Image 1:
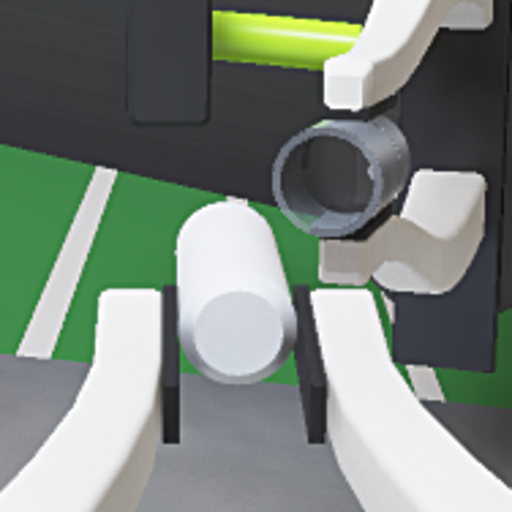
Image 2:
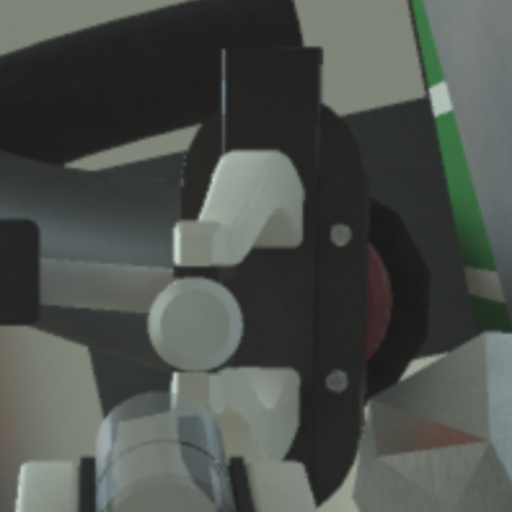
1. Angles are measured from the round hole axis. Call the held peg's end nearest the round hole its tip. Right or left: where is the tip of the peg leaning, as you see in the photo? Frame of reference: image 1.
left

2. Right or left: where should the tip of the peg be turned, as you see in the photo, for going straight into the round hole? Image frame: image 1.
right

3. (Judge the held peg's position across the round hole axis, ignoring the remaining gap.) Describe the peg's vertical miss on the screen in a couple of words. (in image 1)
Too far down

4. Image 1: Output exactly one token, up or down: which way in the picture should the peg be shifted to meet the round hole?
up

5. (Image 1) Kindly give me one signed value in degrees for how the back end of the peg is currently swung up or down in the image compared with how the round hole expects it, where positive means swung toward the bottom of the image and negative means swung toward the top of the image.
+3°

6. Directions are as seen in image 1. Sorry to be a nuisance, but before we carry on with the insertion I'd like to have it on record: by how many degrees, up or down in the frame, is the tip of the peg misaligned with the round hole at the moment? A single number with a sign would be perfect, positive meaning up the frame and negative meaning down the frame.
+3°

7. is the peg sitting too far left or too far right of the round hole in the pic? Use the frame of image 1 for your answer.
too far left

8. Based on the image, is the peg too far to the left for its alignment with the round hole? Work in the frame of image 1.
Yes

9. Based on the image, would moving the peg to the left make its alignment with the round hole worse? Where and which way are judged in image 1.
Yes
